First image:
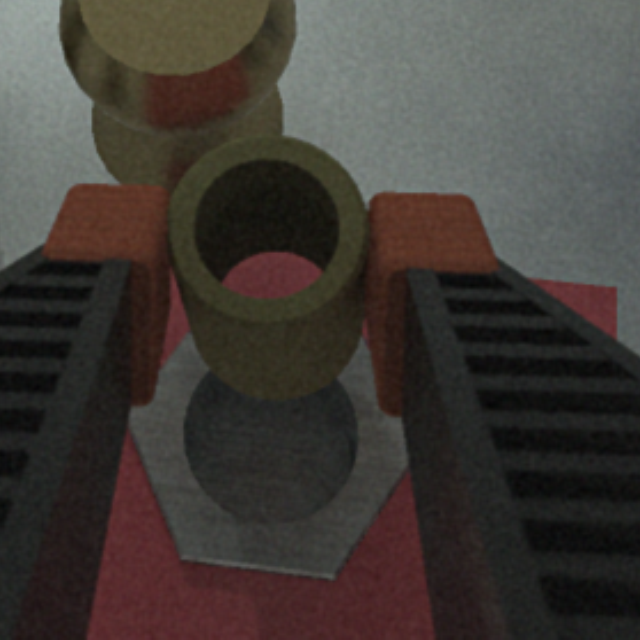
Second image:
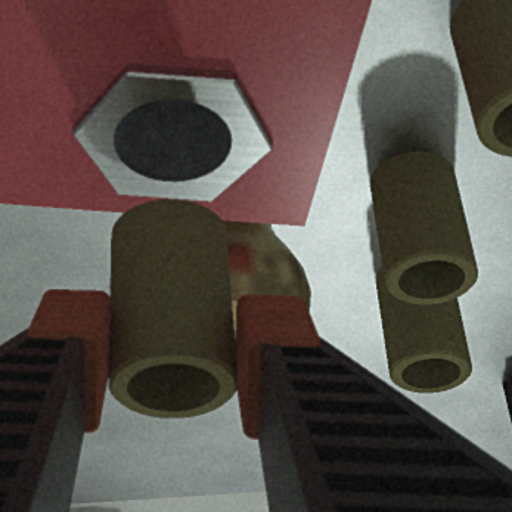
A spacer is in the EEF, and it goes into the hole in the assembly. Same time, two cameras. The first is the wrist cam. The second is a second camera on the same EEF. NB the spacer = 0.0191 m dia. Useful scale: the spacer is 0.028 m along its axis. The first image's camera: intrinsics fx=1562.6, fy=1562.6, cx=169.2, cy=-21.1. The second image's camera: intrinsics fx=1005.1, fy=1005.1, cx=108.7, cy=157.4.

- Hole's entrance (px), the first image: [270, 432]
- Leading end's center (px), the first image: [276, 311]
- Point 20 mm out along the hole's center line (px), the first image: [272, 391]
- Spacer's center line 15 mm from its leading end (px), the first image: [271, 270]
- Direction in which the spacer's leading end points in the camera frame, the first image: [0.09, 0.46, 0.88]
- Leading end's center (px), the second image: [168, 236]
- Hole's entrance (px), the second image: [172, 142]
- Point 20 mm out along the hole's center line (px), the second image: [170, 237]
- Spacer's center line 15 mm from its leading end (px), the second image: [170, 312]
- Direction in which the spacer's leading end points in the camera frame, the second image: [0.02, -0.73, 0.68]
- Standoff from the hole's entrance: 12 mm
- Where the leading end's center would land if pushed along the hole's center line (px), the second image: [169, 184]
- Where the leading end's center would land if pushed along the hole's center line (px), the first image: [275, 339]
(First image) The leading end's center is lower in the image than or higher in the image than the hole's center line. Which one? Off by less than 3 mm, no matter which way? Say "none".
Higher
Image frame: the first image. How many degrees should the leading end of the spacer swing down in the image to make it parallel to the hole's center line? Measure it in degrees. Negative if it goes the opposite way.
0
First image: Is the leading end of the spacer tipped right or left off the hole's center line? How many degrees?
2° right
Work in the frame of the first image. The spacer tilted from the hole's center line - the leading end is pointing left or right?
Right
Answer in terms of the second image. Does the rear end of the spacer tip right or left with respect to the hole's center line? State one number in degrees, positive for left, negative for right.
-2
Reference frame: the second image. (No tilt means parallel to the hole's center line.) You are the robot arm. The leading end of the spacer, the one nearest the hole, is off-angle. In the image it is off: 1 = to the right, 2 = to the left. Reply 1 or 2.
2
